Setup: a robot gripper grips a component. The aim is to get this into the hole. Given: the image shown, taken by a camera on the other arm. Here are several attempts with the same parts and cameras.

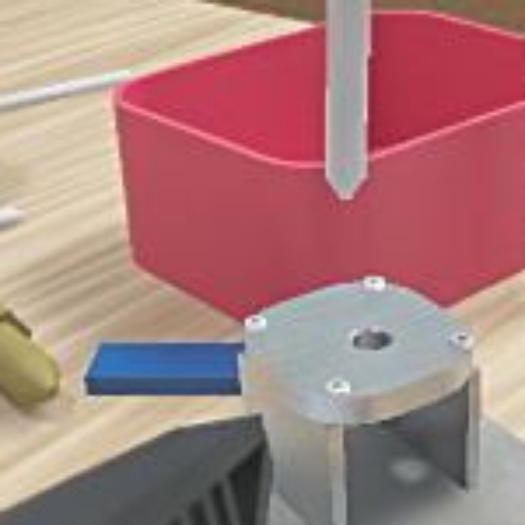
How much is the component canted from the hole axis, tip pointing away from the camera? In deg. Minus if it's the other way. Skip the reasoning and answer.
+1.7
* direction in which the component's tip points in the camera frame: [-0.03, 0.79, 0.62]

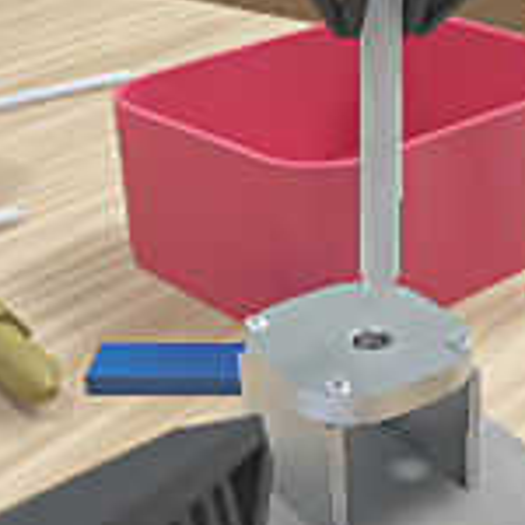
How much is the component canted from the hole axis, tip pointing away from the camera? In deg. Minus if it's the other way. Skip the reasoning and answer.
-3.0
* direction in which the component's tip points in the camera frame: [-0.01, 0.83, 0.55]

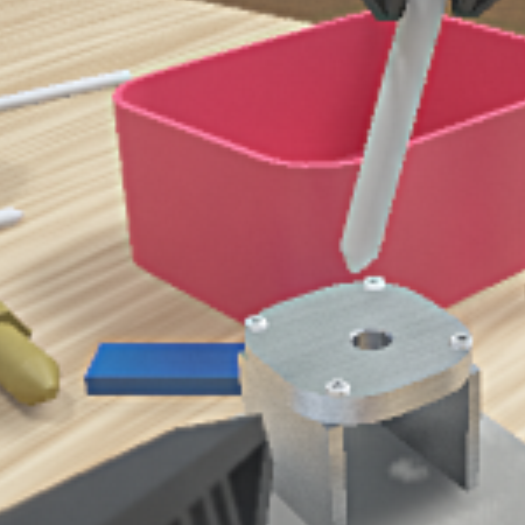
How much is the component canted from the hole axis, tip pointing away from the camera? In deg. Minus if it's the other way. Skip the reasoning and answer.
-0.9
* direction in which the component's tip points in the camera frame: [-0.24, 0.79, 0.56]

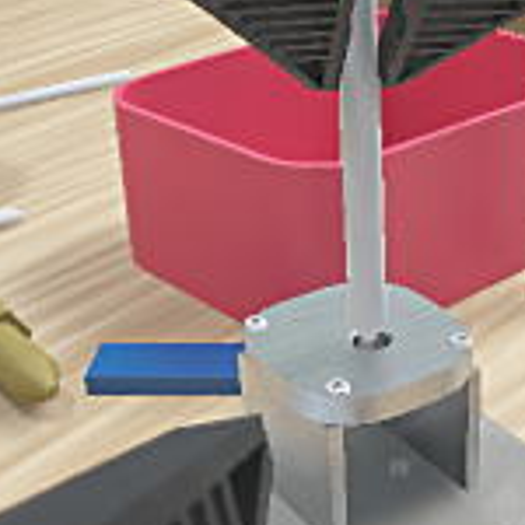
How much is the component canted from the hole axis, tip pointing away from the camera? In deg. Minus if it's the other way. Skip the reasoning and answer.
-3.6
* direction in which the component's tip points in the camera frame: [0.03, 0.84, 0.55]

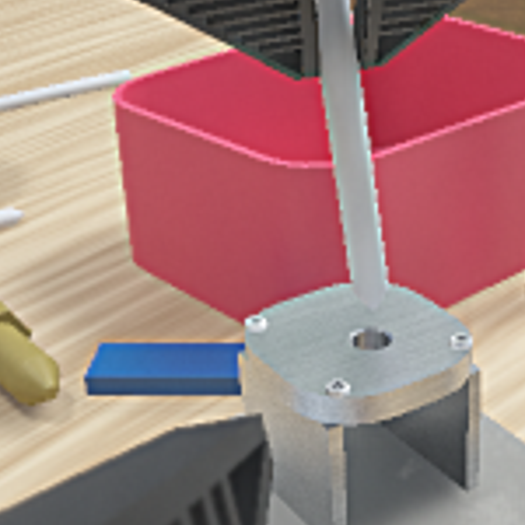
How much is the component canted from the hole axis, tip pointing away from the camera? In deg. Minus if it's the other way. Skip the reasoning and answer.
+1.0
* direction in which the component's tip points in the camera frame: [0.12, 0.79, 0.61]

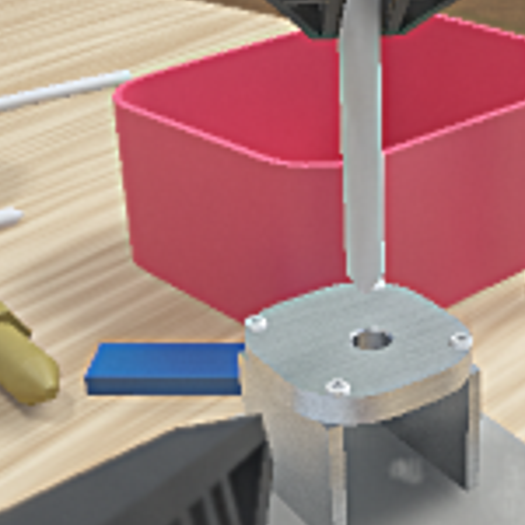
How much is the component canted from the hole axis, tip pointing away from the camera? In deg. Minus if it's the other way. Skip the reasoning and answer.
0.0
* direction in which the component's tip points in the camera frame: [0.02, 0.80, 0.60]

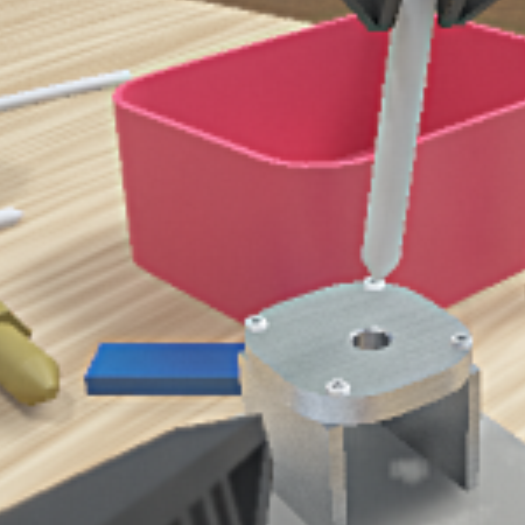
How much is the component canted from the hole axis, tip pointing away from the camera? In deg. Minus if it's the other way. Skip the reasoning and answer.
-1.0
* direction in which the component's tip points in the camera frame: [-0.12, 0.81, 0.58]

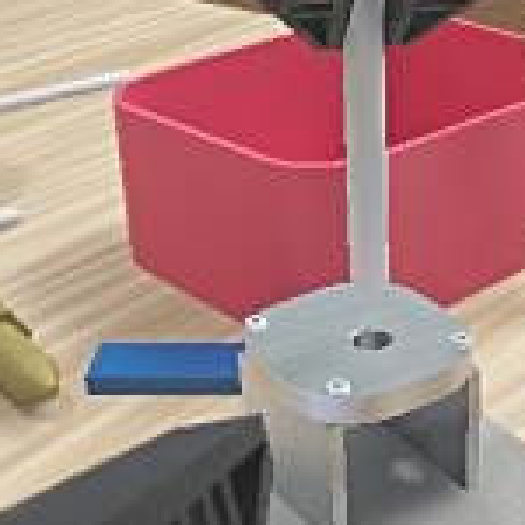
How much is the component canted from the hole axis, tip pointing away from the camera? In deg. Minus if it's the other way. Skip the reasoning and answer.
0.0
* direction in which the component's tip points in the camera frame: [0.02, 0.80, 0.60]
